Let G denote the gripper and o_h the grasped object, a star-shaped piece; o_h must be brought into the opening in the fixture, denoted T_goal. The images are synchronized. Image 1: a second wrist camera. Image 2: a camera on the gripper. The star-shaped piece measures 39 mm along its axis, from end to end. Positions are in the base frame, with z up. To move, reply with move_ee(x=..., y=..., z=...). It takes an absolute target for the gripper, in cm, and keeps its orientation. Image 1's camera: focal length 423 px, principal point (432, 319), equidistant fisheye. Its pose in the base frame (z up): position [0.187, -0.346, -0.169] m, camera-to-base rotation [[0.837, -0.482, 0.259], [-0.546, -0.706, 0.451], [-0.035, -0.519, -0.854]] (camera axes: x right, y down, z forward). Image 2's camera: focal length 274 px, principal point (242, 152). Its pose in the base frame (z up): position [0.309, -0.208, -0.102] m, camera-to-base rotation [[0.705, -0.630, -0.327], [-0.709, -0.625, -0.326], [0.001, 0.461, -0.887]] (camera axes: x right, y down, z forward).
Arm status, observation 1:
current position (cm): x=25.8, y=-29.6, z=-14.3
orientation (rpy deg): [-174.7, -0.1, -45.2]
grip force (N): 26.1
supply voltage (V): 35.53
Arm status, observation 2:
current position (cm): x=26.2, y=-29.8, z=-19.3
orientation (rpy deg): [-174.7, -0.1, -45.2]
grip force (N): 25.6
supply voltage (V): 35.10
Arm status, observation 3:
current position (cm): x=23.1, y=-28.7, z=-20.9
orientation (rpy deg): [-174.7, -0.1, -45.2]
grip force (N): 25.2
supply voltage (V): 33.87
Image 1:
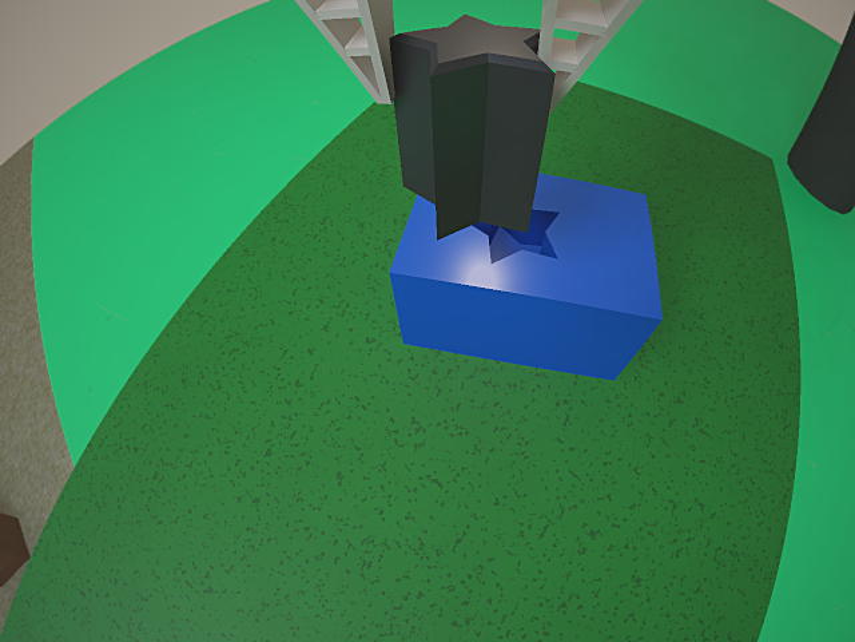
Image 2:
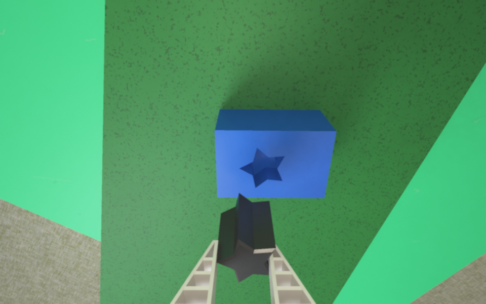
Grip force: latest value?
25.2 N
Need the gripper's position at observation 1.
x=25.8, y=-29.6, z=-14.3
